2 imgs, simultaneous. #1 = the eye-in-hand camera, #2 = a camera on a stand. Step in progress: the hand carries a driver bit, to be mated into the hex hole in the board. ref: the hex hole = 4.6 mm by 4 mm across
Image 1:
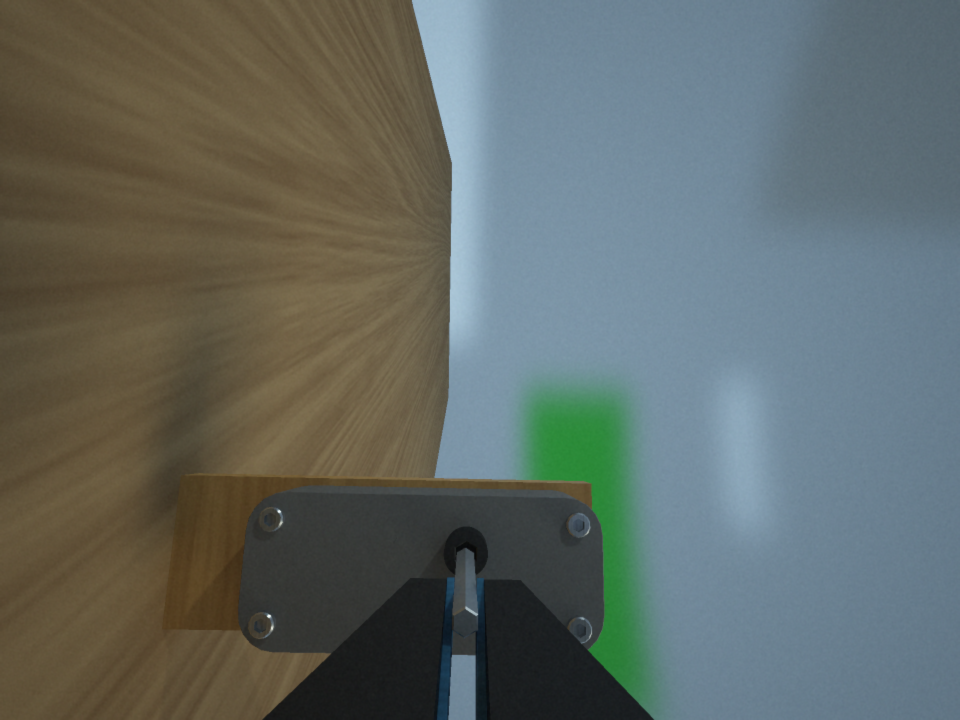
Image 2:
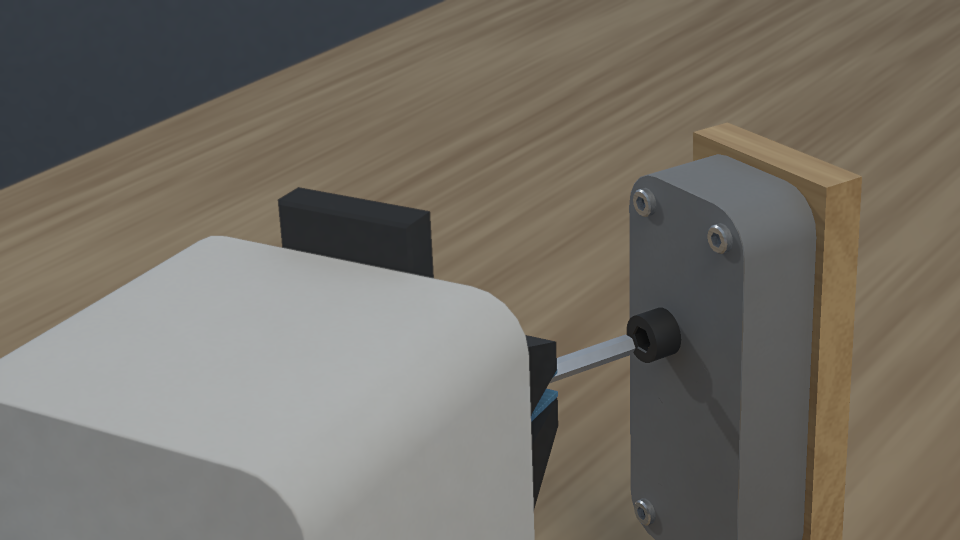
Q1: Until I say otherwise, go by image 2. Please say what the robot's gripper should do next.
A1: It's lined up and straight, so slide it straight in.
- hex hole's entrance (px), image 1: [465, 554]
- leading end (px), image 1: [465, 557]
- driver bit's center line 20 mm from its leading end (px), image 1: [465, 589]
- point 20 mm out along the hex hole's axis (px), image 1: [465, 582]
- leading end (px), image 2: [629, 344]
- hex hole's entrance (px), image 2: [641, 339]
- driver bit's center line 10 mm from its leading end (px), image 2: [584, 359]
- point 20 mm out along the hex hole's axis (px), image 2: [549, 371]
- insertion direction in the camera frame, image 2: [0.84, -0.26, 0.48]
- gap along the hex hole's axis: 3 mm
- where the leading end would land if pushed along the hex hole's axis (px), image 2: [641, 340]
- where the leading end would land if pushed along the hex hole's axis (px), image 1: [465, 554]
